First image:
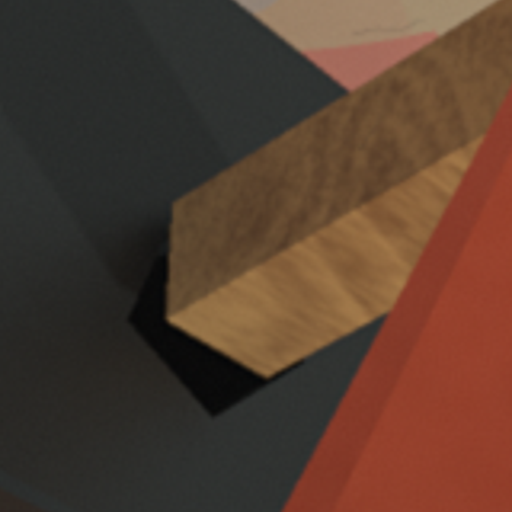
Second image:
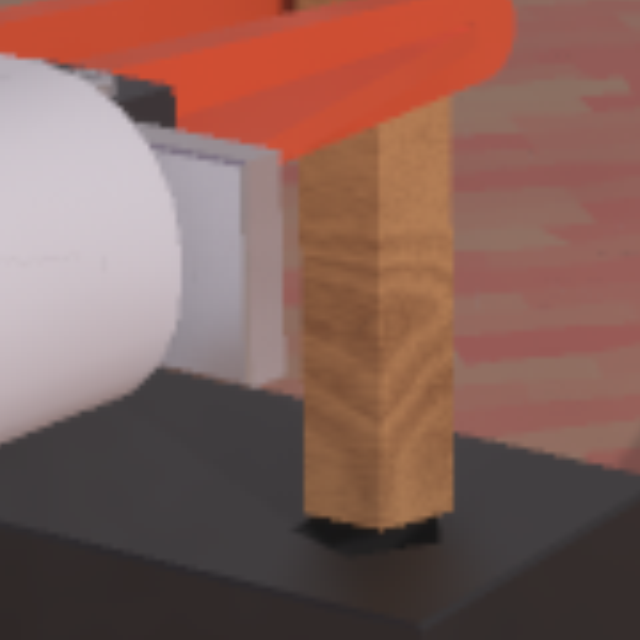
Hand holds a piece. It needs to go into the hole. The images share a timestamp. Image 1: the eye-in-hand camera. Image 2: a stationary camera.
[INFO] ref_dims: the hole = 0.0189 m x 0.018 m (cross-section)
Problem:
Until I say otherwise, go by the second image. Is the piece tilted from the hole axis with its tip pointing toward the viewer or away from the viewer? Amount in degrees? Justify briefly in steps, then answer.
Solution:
If it were straight, the piece would be seen about 68° from end-on
It's seen about 70° from end-on
Its back end leans 70 - 68 = 2° away from the viewer, so its tip points toward the viewer
So: 2 degrees toward

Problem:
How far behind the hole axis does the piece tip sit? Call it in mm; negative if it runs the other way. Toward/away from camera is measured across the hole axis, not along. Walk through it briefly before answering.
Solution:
The second image: tip at (378, 503), hole at (372, 526)
The first image: tip at (241, 277), hole at (223, 310)
Let g be the gap along the axis, d the offset away from the second image's camera, and s the offset to the right in the second image
s ≈ 0.9 mm
In the second image it looks 2.8 mm out along the axis: 0.92 g + 0.38 d = 2.8
In the first image it looks -1.9 mm across the axis (down is positive): -0.95 d + 0.3 s = -1.9
Solving: g = 2.1 mm, d = 2.3 mm
So: 2.3

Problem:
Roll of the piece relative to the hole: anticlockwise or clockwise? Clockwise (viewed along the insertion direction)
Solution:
anticlockwise
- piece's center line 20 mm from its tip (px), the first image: (394, 188)
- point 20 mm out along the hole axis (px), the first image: (373, 230)
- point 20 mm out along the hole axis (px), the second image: (365, 375)
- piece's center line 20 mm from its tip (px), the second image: (376, 349)
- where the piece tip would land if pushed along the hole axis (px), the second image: (379, 519)
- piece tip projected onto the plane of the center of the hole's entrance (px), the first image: (226, 285)
